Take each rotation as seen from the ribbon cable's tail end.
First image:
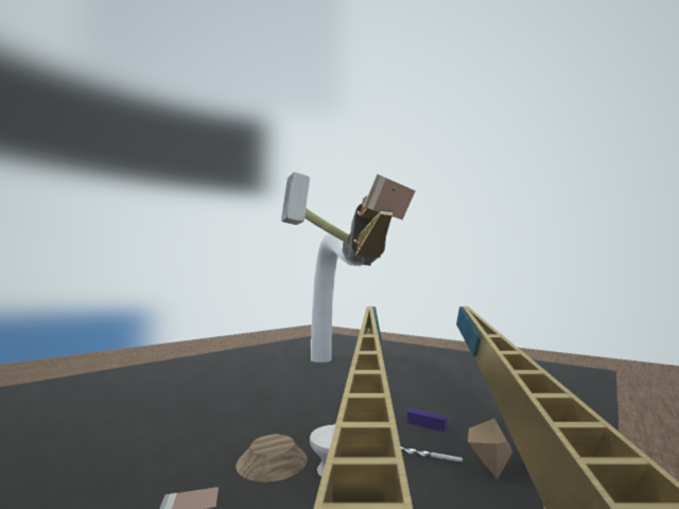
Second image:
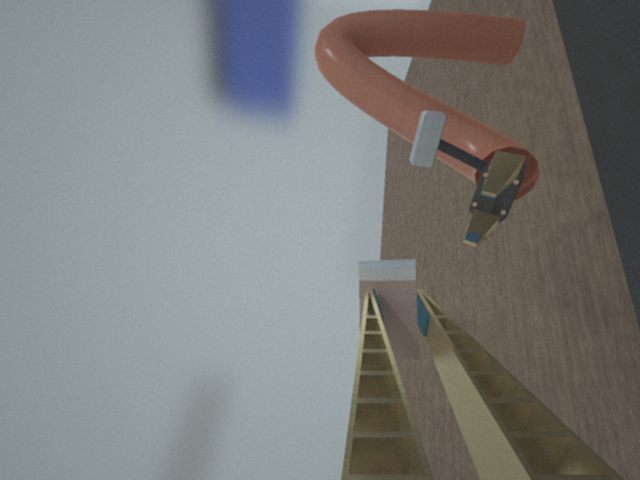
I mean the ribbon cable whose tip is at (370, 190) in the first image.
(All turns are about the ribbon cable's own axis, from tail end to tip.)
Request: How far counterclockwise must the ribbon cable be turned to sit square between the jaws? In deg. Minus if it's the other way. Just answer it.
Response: -27
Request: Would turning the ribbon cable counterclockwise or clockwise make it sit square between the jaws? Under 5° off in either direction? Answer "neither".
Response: clockwise
